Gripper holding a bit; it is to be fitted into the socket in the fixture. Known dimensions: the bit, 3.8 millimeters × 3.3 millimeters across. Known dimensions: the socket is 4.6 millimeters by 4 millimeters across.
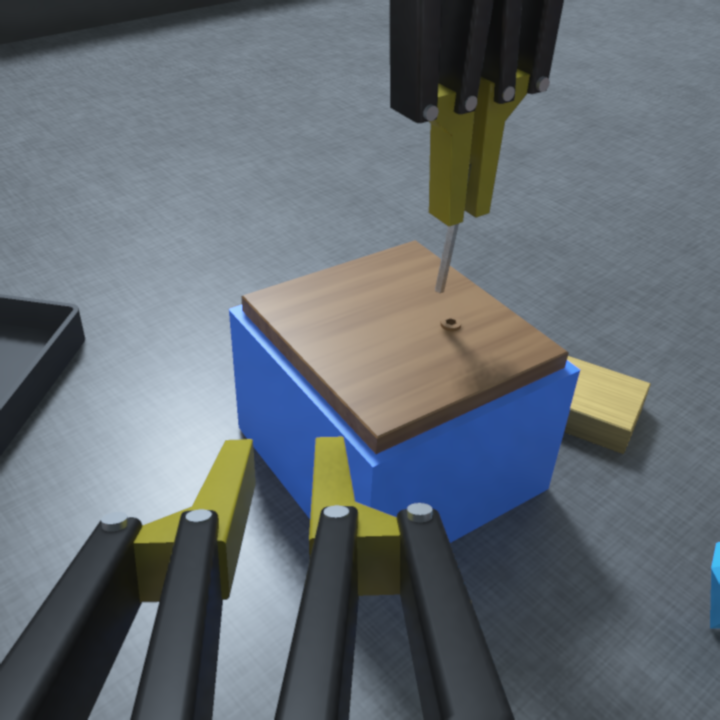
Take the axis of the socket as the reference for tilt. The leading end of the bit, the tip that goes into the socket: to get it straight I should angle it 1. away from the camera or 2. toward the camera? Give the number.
1
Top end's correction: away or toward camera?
toward
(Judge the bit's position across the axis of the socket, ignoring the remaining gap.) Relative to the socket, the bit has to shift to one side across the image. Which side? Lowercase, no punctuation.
right
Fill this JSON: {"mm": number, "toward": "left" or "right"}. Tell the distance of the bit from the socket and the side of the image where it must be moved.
{"mm": 5.8, "toward": "right"}
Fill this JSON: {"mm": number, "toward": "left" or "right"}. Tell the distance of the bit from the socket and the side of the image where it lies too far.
{"mm": 5.8, "toward": "left"}
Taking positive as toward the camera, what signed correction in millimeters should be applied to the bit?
+5.0 mm
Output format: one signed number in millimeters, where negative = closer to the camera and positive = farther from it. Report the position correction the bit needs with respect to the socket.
-5.0
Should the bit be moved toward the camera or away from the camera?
toward the camera
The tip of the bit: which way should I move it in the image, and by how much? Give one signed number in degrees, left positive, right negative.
-5°
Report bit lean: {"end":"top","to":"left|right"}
{"end":"top","to":"right"}
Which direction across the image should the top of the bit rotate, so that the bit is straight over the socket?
Left
